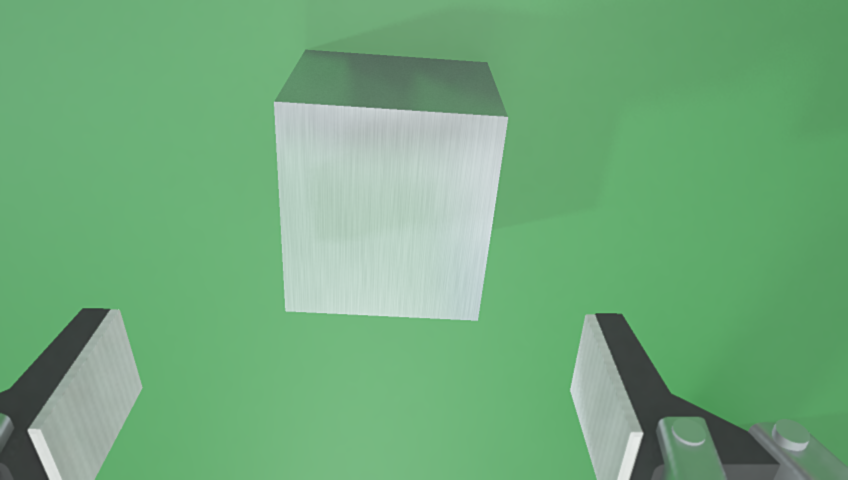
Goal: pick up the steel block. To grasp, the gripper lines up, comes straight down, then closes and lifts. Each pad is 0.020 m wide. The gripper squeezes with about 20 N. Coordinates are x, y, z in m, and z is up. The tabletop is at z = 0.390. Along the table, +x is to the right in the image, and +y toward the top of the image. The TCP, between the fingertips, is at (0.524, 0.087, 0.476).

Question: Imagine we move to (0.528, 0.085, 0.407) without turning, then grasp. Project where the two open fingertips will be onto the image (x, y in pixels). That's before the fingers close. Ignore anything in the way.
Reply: (240, 193) and (536, 197)

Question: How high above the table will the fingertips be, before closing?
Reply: 0.017 m

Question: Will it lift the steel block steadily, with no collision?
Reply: Yes.

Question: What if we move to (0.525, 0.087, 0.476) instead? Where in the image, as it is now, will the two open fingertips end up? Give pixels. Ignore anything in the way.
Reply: (141, 349) and (585, 352)

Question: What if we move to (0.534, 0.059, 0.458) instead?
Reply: (233, 386) and (588, 388)

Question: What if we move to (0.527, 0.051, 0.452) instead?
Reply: (215, 390) and (549, 392)

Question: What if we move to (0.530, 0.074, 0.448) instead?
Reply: (218, 311) and (570, 315)
